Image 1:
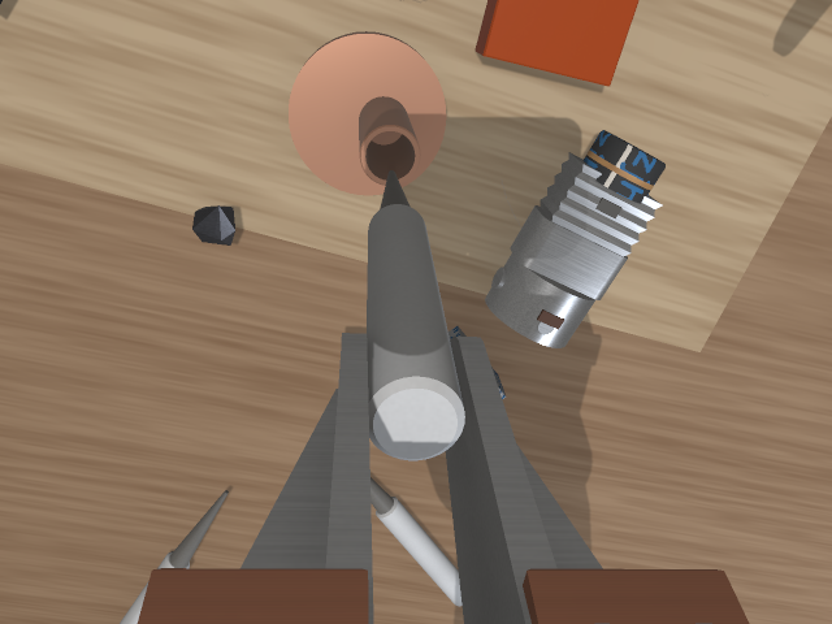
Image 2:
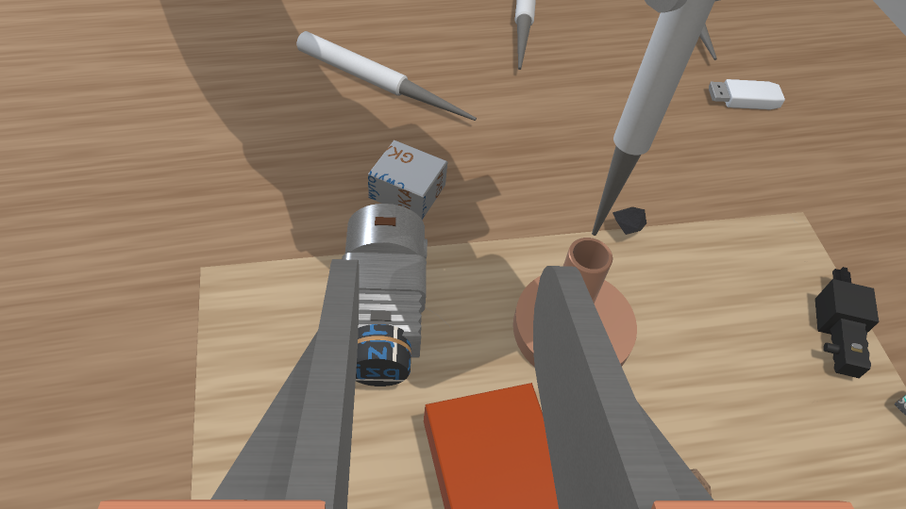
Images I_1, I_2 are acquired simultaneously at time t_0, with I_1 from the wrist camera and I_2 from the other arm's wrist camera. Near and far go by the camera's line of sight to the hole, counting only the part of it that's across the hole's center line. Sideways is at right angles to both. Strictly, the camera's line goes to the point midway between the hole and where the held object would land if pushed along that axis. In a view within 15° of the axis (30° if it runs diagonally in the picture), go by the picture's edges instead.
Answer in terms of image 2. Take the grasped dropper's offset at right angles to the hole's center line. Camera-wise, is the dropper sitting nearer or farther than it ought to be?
farther
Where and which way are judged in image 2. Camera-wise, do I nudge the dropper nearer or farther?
nearer
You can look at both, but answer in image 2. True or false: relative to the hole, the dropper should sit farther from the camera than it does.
False
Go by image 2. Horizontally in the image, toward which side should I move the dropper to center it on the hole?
The right.
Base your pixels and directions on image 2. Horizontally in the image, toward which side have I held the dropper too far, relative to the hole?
The left.
